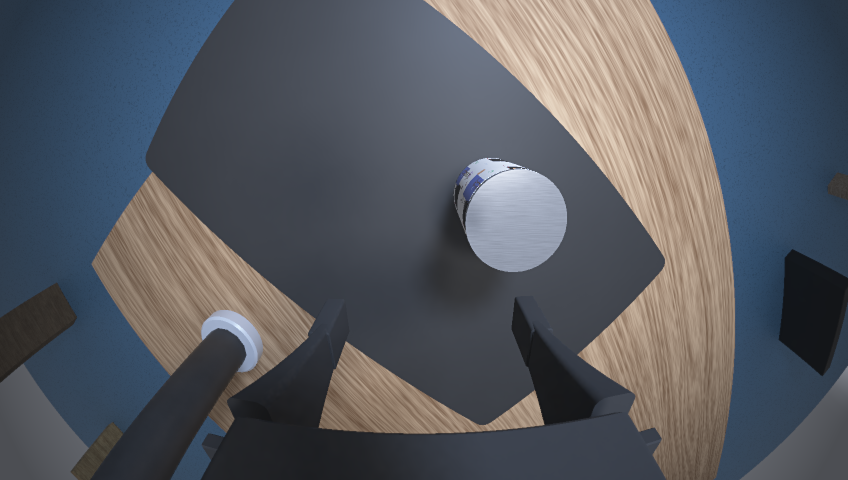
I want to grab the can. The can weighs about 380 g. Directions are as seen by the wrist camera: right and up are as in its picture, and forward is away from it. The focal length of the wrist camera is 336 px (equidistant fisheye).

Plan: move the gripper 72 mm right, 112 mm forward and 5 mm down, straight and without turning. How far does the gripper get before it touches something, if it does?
All the way

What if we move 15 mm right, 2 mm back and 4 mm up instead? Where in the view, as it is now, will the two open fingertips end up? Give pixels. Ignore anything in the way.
(377, 310) and (543, 305)

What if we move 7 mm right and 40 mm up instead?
(360, 231) and (527, 229)
